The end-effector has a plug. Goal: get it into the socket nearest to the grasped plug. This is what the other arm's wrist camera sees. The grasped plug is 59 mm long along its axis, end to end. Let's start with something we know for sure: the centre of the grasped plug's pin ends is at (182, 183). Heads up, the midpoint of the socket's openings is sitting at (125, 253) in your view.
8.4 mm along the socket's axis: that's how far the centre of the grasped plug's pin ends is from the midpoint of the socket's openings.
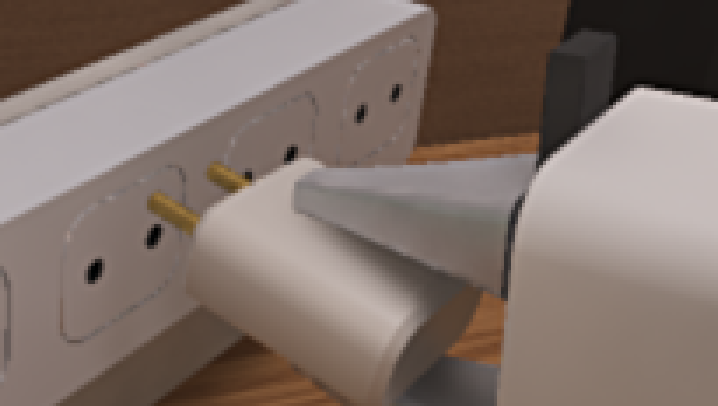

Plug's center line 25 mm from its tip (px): (283, 244)
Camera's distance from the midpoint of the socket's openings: 25.3 cm
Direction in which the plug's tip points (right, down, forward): [-0.77, -0.45, 0.44]
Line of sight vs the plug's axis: 63°
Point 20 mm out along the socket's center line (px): (203, 289)
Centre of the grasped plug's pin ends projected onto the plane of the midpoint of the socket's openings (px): (149, 170)
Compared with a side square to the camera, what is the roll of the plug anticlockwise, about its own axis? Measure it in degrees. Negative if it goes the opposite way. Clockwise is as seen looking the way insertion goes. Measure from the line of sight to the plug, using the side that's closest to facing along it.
36
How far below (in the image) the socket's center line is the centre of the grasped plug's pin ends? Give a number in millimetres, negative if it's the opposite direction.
-17.4
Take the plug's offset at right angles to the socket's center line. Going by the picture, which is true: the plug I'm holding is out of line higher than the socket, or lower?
higher
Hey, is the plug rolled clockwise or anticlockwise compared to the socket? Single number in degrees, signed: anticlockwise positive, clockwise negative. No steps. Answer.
-1
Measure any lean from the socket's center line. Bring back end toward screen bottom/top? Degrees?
Toward screen top, 7°
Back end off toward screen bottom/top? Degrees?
Toward screen bottom, 7°
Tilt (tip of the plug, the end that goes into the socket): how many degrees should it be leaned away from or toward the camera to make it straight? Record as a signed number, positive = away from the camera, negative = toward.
4°
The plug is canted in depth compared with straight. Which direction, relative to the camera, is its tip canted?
Toward the camera
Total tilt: 8°
